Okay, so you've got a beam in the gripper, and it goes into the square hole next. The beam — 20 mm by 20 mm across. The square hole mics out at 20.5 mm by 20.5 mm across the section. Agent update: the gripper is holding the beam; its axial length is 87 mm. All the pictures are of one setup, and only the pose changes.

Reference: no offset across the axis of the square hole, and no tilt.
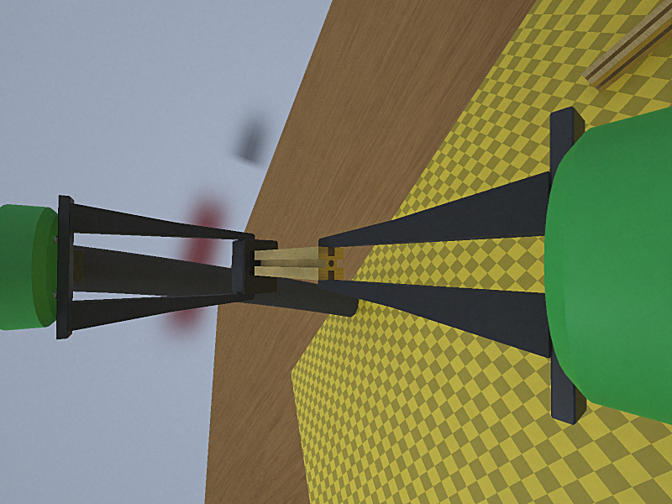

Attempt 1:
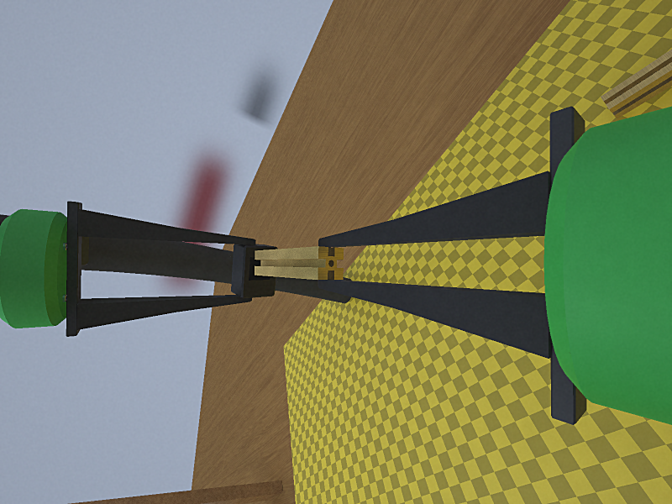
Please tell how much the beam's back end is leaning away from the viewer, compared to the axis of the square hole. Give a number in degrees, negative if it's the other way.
-2.2
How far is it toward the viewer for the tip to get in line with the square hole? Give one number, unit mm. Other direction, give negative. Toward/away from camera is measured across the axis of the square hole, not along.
-6.2
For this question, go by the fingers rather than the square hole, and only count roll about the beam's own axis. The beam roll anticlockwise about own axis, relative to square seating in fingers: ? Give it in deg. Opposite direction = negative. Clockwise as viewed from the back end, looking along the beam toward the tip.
-1.1
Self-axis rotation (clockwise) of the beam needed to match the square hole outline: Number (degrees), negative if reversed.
-1.1
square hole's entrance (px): (260, 268)
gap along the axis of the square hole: 18.2 mm

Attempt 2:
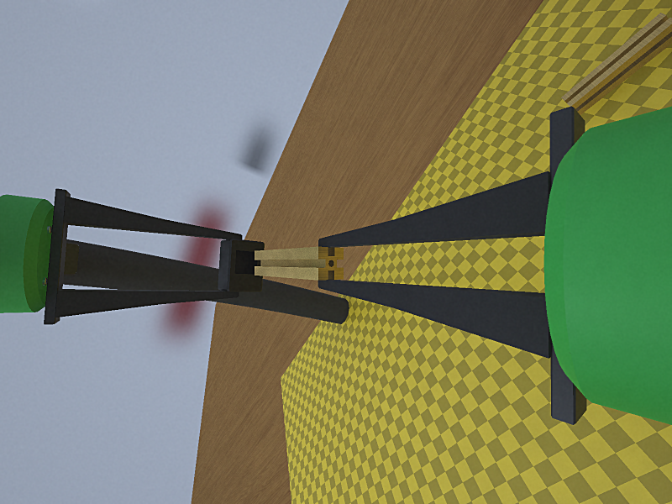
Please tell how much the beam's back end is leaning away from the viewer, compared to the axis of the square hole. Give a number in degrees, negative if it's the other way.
0.0
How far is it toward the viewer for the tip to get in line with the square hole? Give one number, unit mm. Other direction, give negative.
+5.0
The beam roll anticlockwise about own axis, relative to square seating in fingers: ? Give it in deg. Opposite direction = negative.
0.0
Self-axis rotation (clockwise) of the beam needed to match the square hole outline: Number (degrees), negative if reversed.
+3.0
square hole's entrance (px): (246, 262)
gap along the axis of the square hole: 27.3 mm
